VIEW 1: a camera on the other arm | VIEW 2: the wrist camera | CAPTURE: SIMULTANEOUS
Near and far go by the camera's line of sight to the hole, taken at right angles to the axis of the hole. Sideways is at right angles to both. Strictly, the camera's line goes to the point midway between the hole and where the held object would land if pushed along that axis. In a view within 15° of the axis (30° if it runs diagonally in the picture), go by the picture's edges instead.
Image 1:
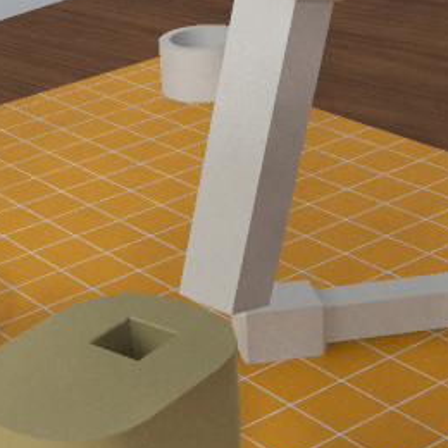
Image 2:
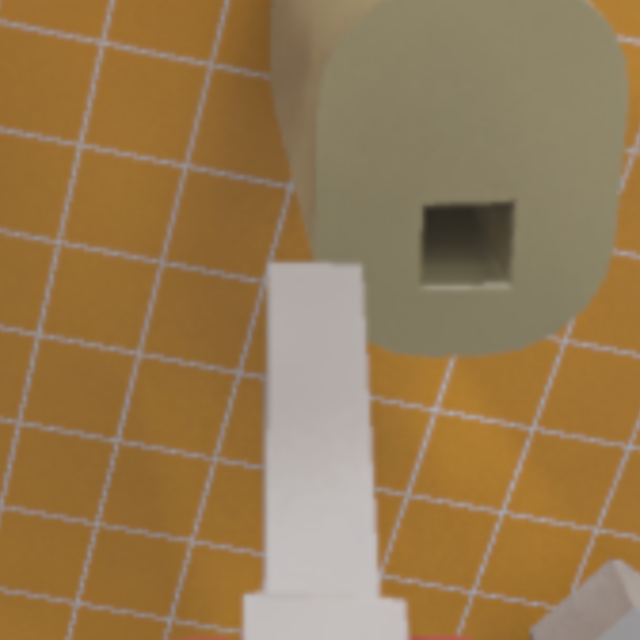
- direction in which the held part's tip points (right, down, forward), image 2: [0.08, -0.66, 0.75]
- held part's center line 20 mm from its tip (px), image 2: (316, 463)
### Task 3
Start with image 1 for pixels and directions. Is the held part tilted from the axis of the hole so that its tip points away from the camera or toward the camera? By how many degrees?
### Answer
9 deg toward
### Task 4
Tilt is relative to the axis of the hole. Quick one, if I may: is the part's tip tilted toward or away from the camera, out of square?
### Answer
Toward
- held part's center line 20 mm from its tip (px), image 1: (256, 140)
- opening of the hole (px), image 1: (133, 337)
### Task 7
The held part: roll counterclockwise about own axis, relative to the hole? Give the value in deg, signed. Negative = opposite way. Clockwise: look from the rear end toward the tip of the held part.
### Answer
-1
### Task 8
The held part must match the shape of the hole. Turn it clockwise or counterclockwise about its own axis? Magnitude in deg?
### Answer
1 deg counterclockwise
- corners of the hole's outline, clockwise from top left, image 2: (423, 206), (514, 203), (508, 285), (419, 287)
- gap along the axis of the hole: 10.1 mm
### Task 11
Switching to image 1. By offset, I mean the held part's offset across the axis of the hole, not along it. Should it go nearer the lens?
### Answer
No
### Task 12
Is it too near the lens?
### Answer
Yes
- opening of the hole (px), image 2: (466, 246)
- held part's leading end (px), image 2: (313, 298)
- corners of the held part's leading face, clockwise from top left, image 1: (178, 293), (217, 284), (269, 305), (231, 315)
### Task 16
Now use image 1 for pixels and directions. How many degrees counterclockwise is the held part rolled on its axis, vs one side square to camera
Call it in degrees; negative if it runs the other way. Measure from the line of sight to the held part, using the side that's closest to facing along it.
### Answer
-33
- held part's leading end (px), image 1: (224, 299)
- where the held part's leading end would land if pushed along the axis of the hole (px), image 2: (301, 251)
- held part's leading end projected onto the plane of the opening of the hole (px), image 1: (227, 370)
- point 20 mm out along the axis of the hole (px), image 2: (510, 343)
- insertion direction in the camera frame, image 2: [0.01, -0.43, 0.90]
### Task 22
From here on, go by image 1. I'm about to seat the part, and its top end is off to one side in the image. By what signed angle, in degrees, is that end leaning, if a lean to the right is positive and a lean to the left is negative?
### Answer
13°
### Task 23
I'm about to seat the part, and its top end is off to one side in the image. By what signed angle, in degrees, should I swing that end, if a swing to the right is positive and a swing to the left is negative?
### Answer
-13°
